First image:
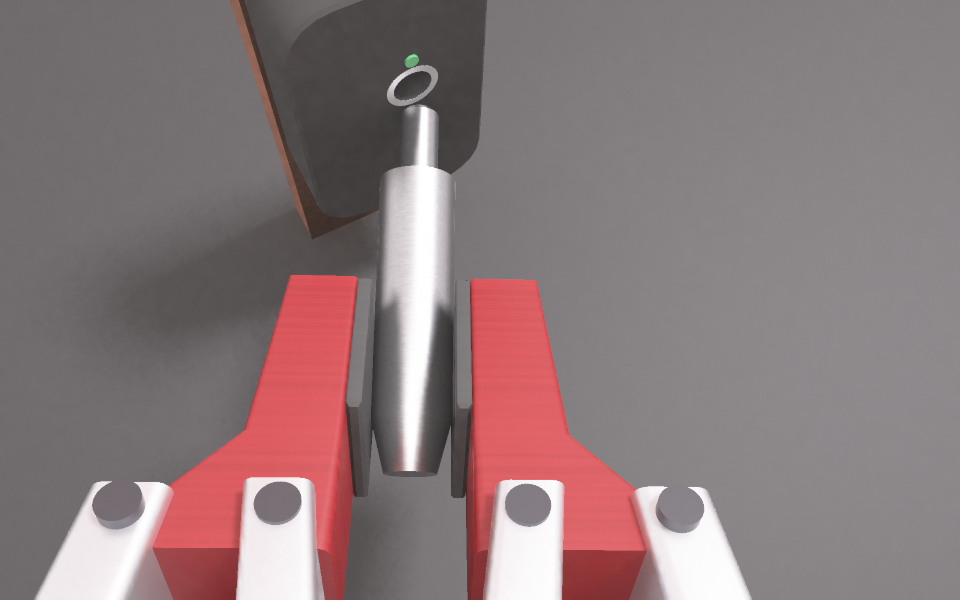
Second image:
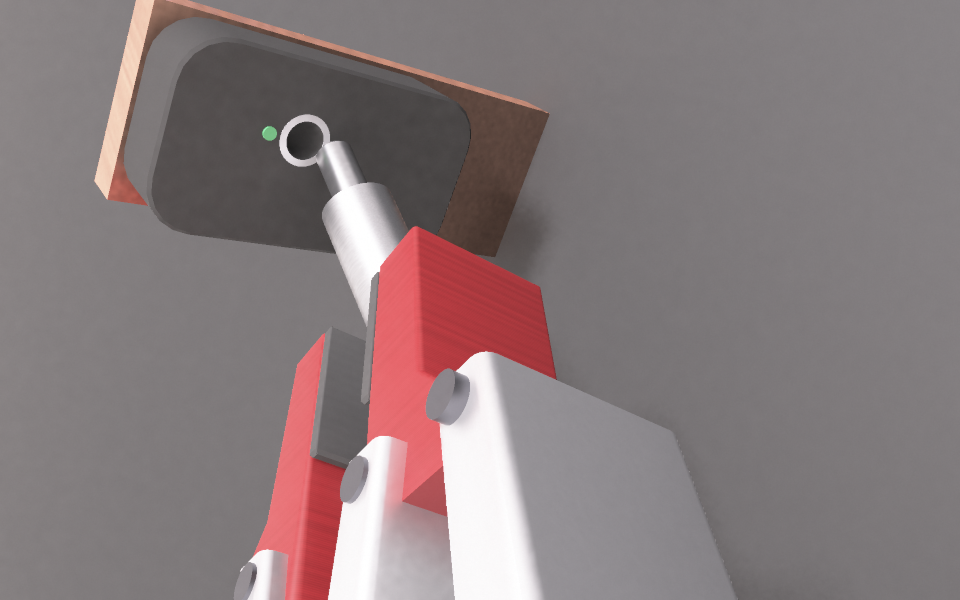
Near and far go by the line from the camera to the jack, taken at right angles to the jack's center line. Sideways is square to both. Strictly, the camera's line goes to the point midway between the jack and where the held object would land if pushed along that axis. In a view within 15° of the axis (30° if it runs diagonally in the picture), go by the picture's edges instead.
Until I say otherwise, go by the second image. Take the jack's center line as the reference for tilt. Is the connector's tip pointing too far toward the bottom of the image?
No

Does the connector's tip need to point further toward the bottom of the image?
Yes

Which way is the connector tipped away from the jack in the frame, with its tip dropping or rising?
rising

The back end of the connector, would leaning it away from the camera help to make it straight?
No

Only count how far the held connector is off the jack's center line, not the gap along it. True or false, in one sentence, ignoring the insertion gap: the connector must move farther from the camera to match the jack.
False, it must not move farther from the camera.

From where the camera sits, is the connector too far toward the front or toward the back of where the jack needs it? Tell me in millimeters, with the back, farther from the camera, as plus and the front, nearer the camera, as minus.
+3 mm
